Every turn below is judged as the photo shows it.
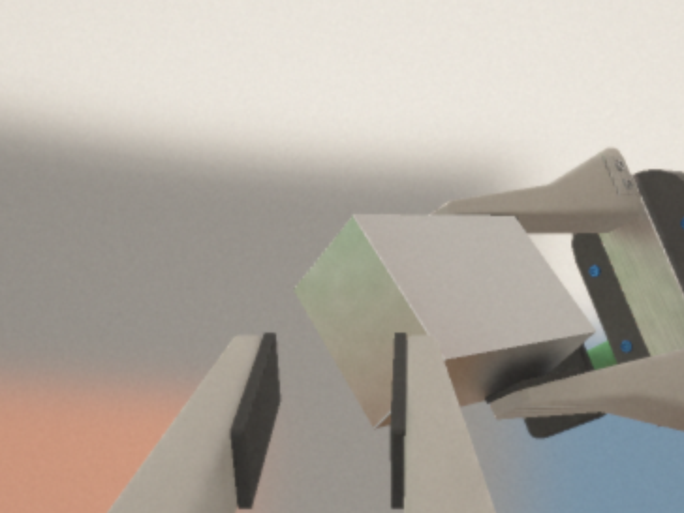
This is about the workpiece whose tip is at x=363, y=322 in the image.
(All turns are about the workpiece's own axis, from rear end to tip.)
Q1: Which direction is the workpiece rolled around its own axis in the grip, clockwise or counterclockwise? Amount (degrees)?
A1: counterclockwise, 14°
